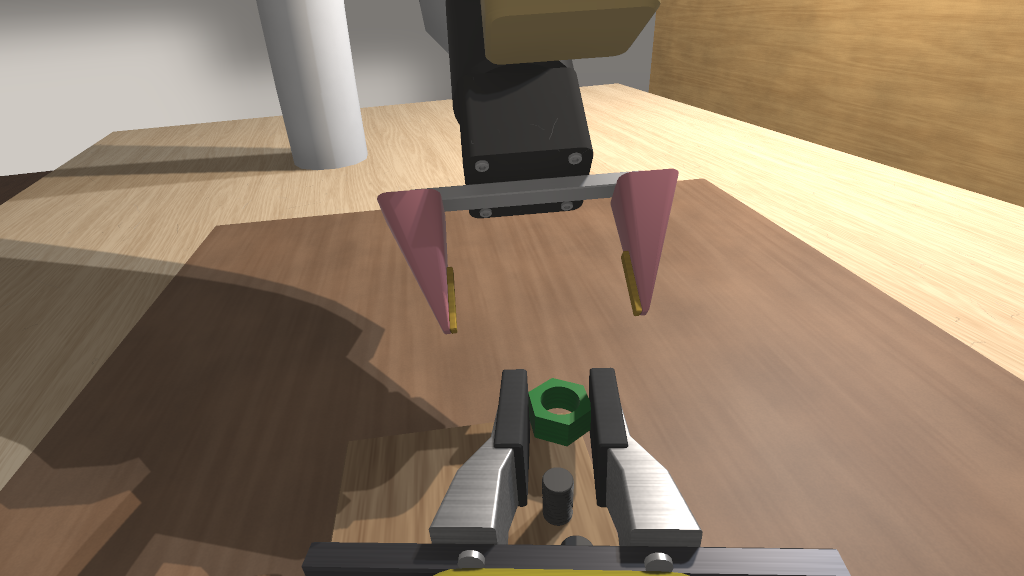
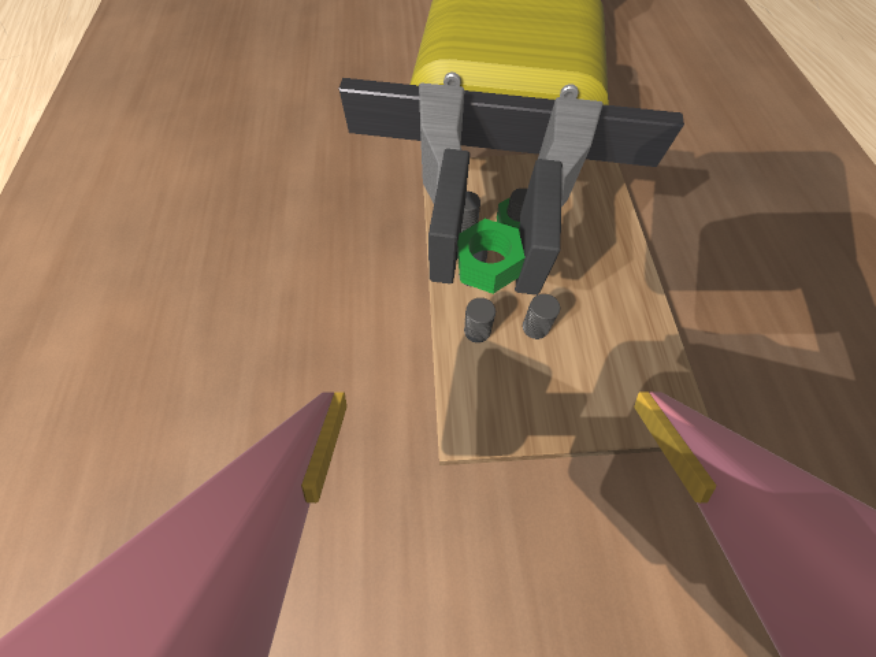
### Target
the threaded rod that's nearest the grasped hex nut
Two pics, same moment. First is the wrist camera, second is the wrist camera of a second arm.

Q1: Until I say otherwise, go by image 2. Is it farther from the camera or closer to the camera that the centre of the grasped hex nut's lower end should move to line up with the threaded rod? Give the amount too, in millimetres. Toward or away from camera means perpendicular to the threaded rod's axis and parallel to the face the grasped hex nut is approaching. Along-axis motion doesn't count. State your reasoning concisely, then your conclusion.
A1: Image 2: leading end at (488, 266), threaded rod at (480, 309)
Image 1: leading end at (558, 422), threaded rod at (557, 479)
Let g be the gap along the axis, d the offset away from image 2's camera, and s the offset to the right in image 2
s ≈ 0.0 mm
In image 2 it looks 12.0 mm out along the axis: 0.48 g + 0.88 d = 12.0
In image 1 it looks 15.3 mm out along the axis: 0.63 g - 0.78 d + 0.01 s = 15.3
Solving: g = 24.6 mm, d = 0.2 mm
Final answer: 0.2 mm closer
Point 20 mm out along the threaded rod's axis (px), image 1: (558, 432)
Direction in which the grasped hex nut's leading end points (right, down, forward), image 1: [0.00, 0.85, 0.53]
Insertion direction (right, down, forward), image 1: [0.04, 0.86, 0.51]
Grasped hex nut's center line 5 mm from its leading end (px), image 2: (489, 254)
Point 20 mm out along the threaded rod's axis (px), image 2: (486, 275)
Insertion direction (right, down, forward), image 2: [0.02, 0.44, 0.90]
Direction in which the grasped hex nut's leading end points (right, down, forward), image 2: [0.05, 0.46, 0.89]
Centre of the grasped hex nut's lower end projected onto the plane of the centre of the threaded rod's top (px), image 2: (481, 309)
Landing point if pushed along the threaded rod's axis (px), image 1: (557, 479)
